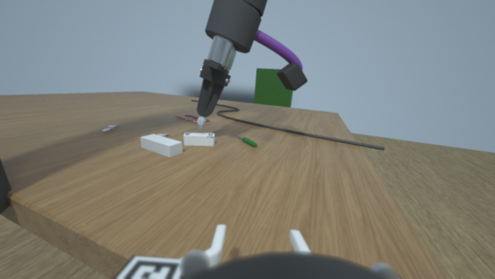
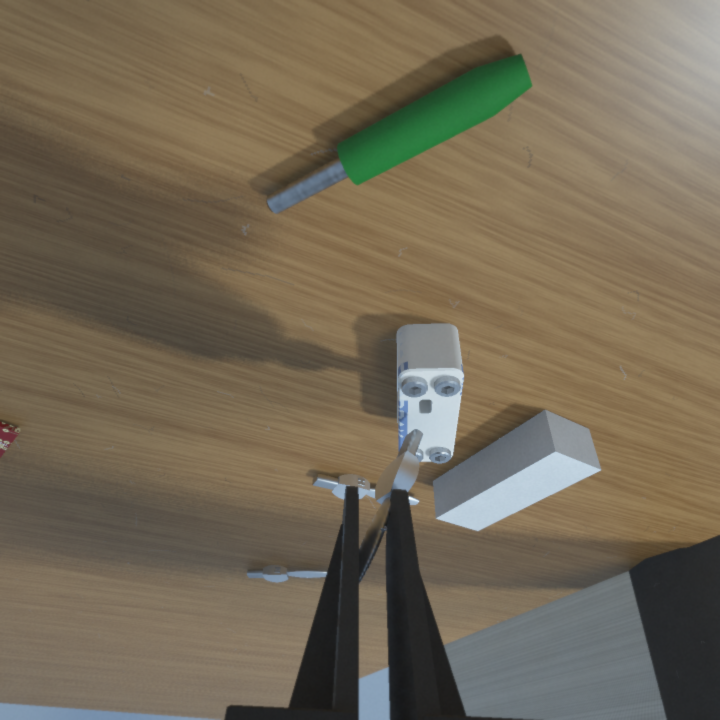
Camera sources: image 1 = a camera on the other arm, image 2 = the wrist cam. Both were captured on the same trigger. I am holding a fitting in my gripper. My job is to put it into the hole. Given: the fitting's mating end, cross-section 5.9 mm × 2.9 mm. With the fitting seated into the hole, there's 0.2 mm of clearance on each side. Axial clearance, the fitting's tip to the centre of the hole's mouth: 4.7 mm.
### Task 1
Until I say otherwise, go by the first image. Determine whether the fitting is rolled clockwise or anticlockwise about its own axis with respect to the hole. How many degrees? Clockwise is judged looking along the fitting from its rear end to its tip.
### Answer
clockwise, 30.9 degrees
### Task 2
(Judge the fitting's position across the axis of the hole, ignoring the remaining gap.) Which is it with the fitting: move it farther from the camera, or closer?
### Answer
Move it closer to the camera, 4 mm.
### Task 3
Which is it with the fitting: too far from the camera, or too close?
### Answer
Too far from the camera, 4 mm.
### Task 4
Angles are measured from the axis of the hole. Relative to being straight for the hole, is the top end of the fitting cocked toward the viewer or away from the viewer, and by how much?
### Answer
Away from the viewer, 19.6°
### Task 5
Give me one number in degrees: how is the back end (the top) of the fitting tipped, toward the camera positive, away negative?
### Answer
-19.6°
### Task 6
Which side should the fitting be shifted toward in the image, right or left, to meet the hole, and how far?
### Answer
Right, 6 mm
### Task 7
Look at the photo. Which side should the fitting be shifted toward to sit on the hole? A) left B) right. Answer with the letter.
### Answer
B
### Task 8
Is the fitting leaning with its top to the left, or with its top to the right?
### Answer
Top to the right
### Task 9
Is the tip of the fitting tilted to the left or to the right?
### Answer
The tip is tilted to the left.
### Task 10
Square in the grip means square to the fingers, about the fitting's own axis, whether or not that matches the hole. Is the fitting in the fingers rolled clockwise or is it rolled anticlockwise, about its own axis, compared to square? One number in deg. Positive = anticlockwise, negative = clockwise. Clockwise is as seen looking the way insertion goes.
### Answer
-23.7
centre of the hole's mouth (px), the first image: (204, 134)
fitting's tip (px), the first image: (200, 130)
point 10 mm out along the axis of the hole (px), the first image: (204, 127)
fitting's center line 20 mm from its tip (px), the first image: (202, 117)
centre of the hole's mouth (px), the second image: (425, 406)
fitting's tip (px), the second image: (414, 435)
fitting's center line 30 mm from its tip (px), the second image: (374, 534)
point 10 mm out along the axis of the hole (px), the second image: (427, 440)
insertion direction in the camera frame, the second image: [0.02, -0.76, 0.64]
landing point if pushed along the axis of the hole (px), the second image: (413, 420)
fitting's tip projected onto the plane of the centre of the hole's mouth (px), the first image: (200, 133)
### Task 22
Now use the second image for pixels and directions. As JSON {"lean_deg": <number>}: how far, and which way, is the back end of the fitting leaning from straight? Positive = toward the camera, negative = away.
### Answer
{"lean_deg": 7.9}
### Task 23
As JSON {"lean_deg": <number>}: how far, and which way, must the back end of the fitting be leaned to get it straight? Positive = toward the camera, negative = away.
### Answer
{"lean_deg": -7.9}
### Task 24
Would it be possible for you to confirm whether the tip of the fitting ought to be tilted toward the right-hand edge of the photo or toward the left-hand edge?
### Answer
It ought to be tilted toward the left-hand edge.
